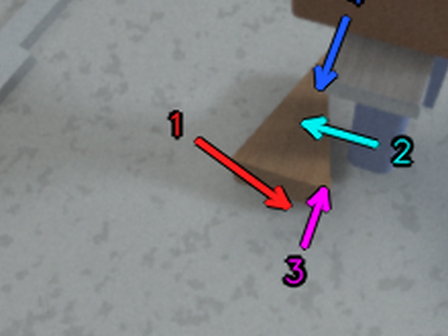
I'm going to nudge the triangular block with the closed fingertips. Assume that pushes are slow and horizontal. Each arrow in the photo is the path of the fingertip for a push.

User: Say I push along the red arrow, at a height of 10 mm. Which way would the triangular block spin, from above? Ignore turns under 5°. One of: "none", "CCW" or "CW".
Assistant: CCW
